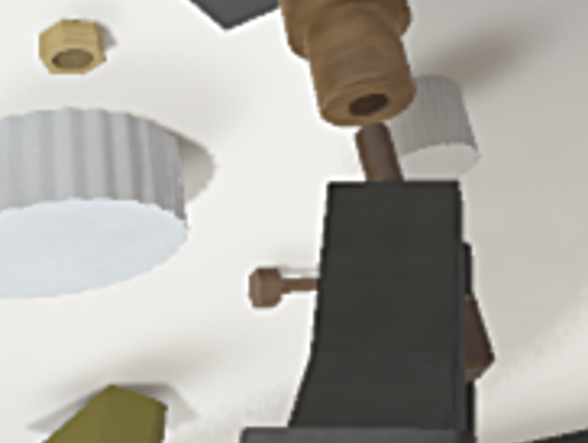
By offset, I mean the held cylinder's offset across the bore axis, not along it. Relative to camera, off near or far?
Far
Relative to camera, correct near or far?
Near
